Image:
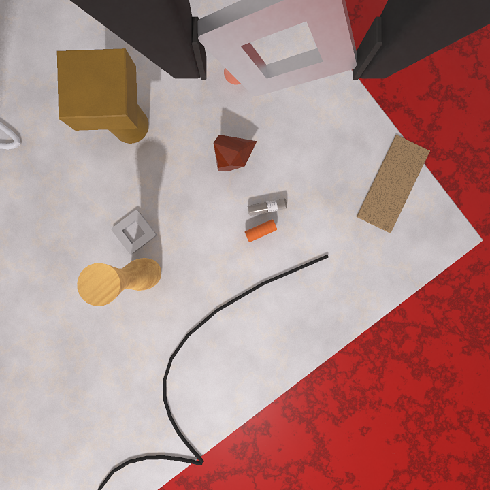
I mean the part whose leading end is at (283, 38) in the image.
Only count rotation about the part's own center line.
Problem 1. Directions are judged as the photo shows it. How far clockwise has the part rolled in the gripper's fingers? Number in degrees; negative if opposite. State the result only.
-27.2

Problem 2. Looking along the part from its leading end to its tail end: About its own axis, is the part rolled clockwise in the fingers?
Yes

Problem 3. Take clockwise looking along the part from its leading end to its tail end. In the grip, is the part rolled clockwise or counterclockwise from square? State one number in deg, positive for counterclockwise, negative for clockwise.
-27.2
